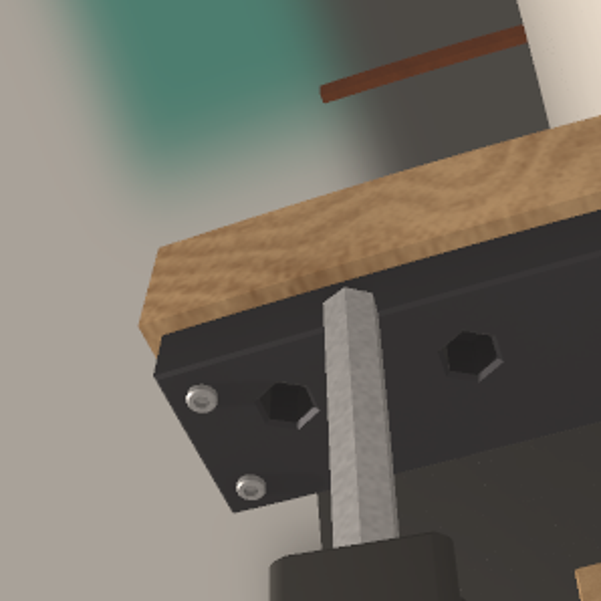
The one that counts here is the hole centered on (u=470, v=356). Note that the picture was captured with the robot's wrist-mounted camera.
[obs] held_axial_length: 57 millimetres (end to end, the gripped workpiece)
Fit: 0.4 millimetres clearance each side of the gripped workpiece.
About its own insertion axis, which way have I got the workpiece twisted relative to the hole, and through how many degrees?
Clockwise, through 6 degrees.
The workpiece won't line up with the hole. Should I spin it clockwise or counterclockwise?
Spin it 6° counterclockwise.
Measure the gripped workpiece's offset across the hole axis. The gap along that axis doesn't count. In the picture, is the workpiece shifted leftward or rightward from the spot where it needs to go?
It's shifted leftward.
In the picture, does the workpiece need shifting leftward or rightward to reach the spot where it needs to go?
It needs shifting rightward.
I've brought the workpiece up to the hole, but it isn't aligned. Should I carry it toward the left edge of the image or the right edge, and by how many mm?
The right edge, 15 mm
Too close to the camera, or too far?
Too close.
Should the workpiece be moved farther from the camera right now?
Yes
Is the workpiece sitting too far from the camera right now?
No
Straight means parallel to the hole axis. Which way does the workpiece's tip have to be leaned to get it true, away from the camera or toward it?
Away
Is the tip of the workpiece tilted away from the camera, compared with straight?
No
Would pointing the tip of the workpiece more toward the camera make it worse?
Yes
